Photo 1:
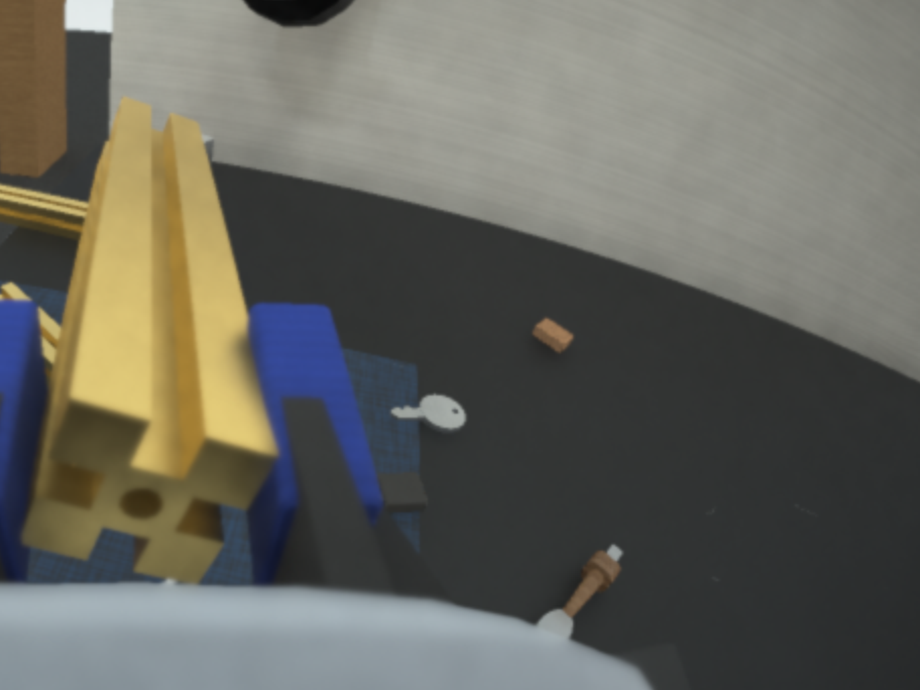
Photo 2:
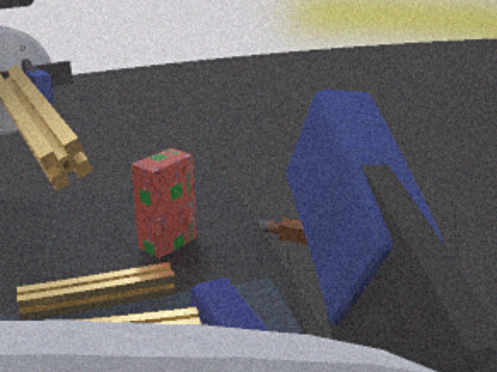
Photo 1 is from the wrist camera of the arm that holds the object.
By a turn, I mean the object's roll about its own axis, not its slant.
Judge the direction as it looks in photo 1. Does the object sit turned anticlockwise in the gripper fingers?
No

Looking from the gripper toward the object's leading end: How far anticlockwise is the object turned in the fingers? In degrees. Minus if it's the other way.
-19

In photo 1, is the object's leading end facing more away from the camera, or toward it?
Away
